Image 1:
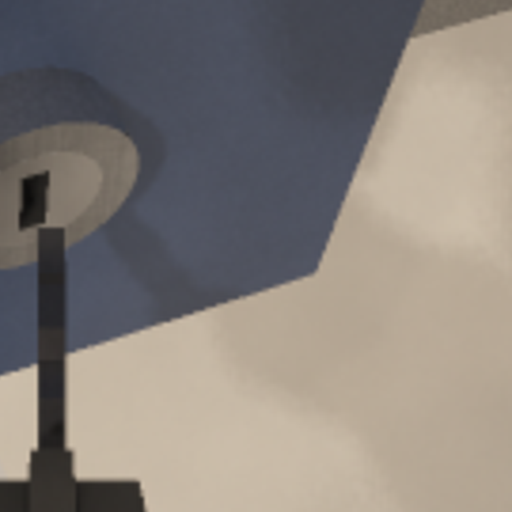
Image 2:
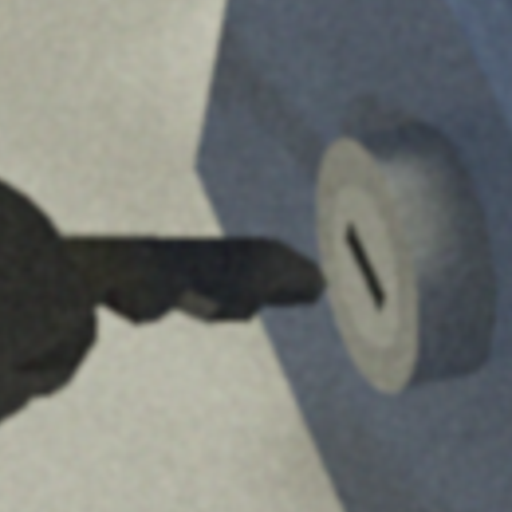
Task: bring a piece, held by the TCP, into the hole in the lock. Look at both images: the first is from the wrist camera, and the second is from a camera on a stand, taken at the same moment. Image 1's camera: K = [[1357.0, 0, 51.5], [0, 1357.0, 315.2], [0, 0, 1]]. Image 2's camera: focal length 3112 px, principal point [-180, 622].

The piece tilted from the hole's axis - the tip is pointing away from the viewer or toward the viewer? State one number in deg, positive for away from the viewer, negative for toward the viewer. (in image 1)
8
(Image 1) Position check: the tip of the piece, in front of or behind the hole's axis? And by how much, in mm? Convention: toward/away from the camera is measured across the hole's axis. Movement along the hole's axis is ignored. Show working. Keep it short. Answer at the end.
Image 1: tip at [51, 235], hole at [33, 200]
Image 2: tip at [316, 283], hole at [365, 266]
Let g be the gap along the axis, d the offset away from image 1's camera, and s the offset to the right in image 1
s ≈ 0.2 mm
In image 1 it looks 3.7 mm out along the axis: 0.85 g + 0.53 d = 3.7
In image 2 it looks 0.5 mm across the axis (down is positive): -0.64 d + 0.77 s = 0.5
Solving: g = 4.7 mm, d = -0.5 mm
Answer: 0.5 mm in front
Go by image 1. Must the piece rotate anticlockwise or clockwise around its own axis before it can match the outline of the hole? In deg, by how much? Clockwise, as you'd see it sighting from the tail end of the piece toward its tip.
2° clockwise
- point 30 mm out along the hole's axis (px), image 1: [160, 468]
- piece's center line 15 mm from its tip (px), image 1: [51, 373]
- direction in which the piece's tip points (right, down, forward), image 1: [0.00, -0.84, 0.54]
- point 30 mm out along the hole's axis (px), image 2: [30, 340]
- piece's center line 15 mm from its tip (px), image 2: [170, 282]
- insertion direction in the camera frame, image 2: [0.96, -0.23, 0.15]
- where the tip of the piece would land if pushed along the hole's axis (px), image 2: [368, 272]
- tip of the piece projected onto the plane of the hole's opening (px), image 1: [33, 197]
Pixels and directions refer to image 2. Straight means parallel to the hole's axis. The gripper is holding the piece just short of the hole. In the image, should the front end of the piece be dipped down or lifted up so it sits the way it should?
up
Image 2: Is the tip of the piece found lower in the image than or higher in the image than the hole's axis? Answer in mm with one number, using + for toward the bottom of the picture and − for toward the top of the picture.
0.5
